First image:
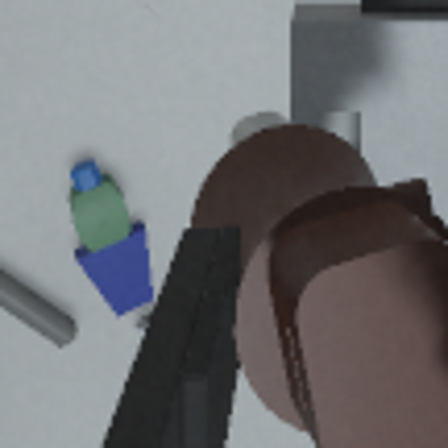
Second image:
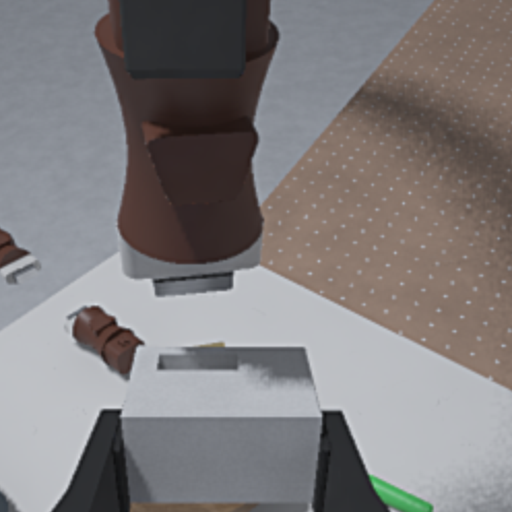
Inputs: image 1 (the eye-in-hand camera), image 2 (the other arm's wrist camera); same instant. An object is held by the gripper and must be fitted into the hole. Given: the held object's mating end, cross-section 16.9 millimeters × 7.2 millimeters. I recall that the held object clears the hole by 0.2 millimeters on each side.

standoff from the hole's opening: 12.9 mm
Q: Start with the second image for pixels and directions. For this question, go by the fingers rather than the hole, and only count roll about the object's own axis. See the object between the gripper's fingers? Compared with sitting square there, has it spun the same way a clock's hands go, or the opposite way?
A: It has spun the opposite way to a clock's hands, by 11.4°.
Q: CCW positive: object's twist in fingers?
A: +11.4°
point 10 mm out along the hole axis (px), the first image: (339, 181)
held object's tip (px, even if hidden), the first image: (265, 196)
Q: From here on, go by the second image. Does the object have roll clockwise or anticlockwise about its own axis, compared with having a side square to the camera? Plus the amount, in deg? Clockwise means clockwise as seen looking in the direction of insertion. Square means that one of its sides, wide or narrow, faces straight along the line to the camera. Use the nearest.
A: 8.9° anticlockwise
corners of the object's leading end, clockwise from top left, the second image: (152, 277), (224, 270), (231, 290), (156, 297)
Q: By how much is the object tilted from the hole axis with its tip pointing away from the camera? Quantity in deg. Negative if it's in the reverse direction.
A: 16.2
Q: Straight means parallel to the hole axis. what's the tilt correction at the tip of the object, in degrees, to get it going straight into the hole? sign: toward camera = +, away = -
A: +16.2°
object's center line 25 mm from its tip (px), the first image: (306, 247)
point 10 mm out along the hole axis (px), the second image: (197, 318)
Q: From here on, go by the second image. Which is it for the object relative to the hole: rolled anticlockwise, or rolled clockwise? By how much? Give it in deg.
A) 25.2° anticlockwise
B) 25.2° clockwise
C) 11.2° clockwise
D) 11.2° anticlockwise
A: D
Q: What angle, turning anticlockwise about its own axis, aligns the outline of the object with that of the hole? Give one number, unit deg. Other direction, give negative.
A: -11.2
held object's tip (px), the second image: (191, 283)
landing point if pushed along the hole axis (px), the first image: (270, 172)
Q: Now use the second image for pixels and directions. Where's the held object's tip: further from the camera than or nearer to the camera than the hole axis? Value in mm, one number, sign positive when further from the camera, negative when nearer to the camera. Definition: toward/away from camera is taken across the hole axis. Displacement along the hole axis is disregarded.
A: 11.6
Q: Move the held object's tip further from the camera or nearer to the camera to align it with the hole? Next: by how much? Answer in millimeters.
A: 11.6 mm nearer
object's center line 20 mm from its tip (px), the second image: (190, 197)
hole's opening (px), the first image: (339, 163)
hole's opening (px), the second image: (198, 362)
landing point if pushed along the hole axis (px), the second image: (193, 338)
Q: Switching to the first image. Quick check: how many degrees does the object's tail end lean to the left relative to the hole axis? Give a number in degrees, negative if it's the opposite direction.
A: -16.0
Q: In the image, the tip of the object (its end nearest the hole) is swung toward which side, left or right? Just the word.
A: left
